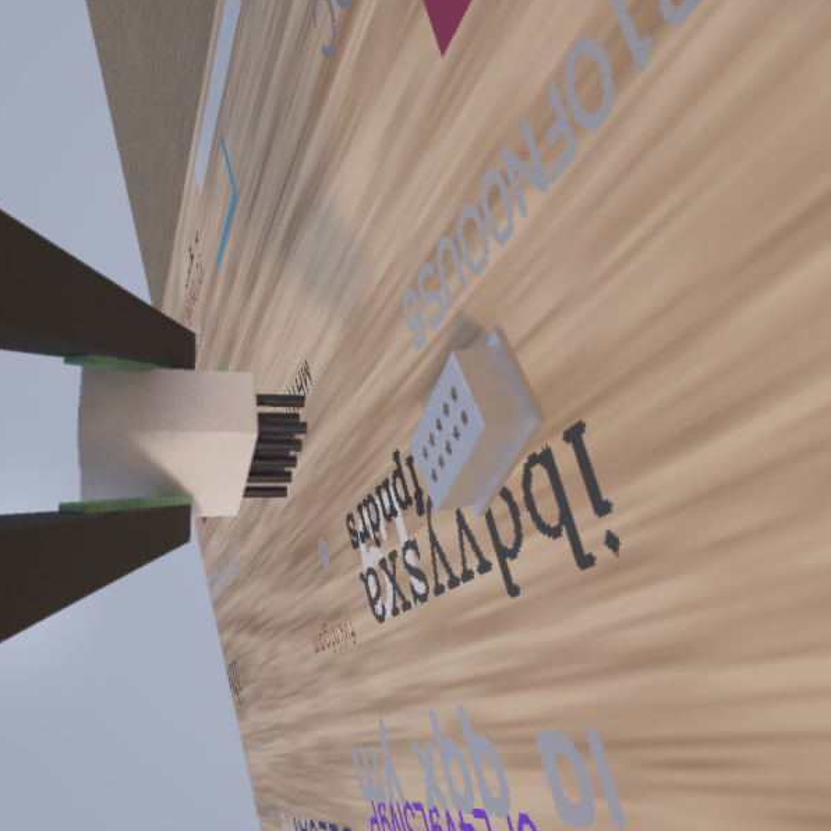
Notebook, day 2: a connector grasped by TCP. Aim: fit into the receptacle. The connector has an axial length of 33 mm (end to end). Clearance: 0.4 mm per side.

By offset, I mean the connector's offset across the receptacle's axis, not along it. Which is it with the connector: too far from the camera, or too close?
Too close to the camera, 4 mm.
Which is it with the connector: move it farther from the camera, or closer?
Move it farther from the camera, 4 mm.
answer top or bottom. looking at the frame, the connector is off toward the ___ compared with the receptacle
top
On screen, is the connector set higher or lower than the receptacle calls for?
higher
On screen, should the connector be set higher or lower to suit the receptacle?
lower
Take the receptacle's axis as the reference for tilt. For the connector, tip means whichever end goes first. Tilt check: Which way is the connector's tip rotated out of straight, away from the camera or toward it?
The tip is rotated 5° toward the camera.
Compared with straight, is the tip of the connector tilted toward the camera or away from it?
The tip is tilted 5° toward the camera.
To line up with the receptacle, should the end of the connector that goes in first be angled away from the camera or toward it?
away
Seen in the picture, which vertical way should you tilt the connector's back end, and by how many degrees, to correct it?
Down, 11°
